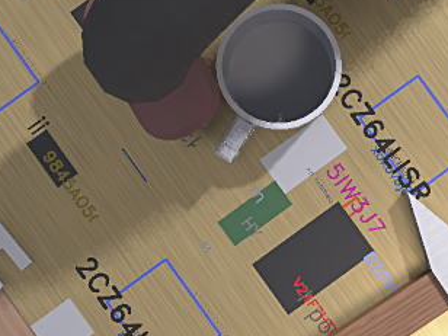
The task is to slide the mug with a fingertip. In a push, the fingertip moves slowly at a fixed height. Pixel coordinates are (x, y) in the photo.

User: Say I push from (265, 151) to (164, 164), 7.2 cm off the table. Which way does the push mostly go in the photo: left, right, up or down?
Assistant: left

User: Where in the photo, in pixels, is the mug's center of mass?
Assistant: (274, 78)

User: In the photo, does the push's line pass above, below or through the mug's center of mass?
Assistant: Below it

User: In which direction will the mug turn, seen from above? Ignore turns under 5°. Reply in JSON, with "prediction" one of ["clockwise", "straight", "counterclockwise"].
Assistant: {"prediction": "clockwise"}
